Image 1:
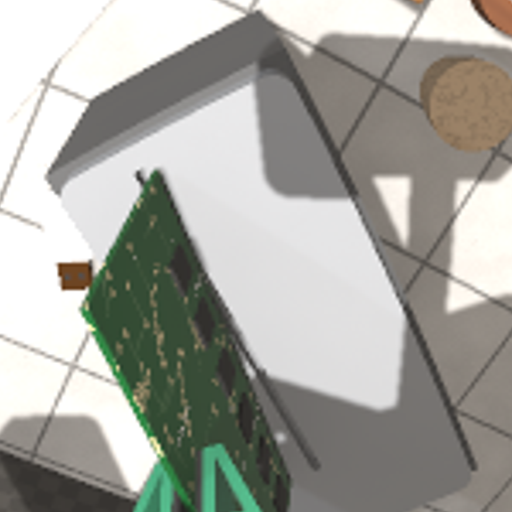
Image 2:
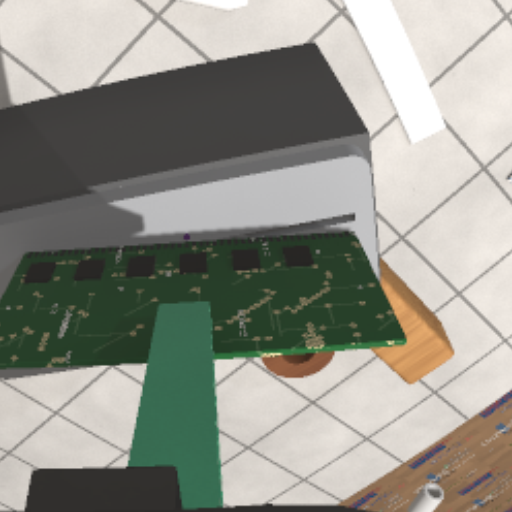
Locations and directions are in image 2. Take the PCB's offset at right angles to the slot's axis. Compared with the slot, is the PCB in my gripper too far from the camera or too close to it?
It's too close to the camera.

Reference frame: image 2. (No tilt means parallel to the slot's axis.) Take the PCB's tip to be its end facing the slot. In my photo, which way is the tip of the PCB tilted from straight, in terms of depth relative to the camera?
Away from the camera

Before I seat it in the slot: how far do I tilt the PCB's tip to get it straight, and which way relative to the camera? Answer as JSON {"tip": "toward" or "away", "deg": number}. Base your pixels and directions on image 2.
{"tip": "toward", "deg": 9}

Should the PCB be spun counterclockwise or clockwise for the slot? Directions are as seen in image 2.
Counterclockwise

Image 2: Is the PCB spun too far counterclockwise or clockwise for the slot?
Clockwise
